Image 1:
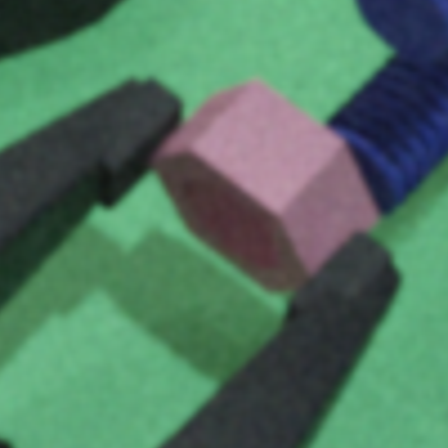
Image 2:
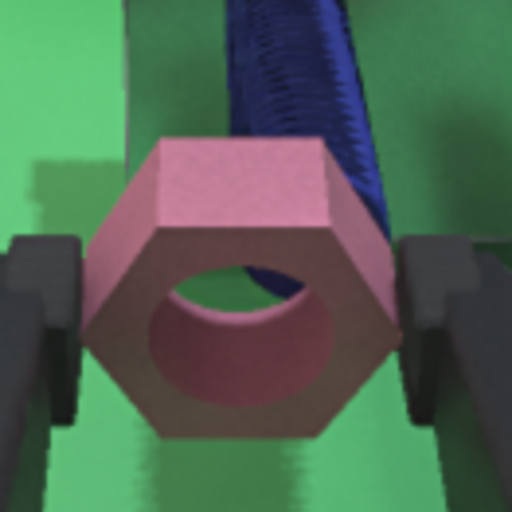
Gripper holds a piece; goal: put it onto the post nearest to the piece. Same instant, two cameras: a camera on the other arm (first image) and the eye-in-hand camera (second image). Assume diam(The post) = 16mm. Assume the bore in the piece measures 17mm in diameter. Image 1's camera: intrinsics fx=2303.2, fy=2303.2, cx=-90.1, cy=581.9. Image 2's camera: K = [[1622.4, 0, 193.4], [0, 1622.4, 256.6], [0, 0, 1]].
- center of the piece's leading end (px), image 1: (295, 154)
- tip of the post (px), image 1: (350, 176)
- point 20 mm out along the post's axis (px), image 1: (257, 271)
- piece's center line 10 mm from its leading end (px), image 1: (248, 205)
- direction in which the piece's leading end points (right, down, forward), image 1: [0.67, -0.73, 0.15]
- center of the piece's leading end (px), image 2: (238, 246)
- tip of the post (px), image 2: (313, 240)
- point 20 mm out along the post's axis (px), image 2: (327, 356)
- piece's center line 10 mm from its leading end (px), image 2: (240, 313)
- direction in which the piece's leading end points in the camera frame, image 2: [0.00, -0.62, 0.78]
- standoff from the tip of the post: 2.9 mm
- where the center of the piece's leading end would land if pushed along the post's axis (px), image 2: (237, 231)
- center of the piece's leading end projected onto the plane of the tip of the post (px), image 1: (308, 140)

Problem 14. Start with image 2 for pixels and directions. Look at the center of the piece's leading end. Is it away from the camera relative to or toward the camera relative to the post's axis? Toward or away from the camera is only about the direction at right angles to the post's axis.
toward

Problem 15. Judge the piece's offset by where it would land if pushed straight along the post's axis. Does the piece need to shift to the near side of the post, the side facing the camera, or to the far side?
far

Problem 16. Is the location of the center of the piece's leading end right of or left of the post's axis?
left

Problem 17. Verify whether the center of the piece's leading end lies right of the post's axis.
no

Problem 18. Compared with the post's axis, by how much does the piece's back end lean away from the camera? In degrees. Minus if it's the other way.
7.1

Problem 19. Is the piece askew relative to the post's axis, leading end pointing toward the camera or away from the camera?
toward
